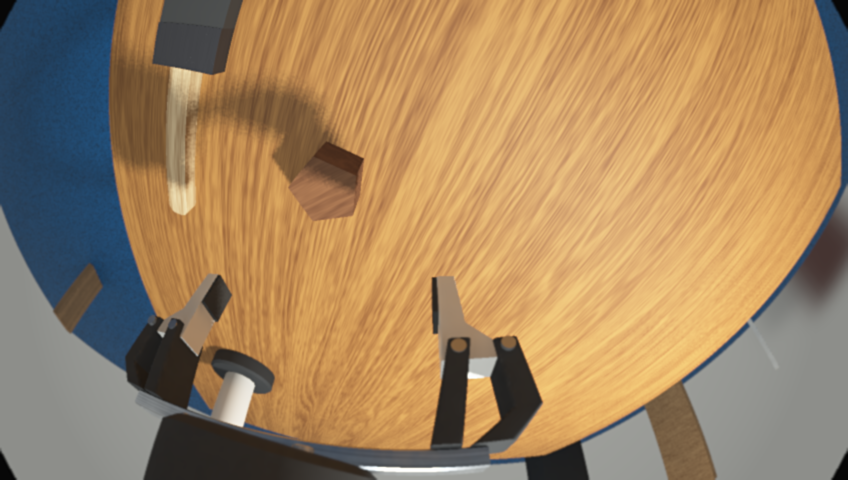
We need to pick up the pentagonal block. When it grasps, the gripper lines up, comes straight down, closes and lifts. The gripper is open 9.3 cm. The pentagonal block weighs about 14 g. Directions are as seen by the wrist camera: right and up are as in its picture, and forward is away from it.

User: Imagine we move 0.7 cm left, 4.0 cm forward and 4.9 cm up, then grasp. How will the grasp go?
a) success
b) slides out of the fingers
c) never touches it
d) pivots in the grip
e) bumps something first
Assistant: a
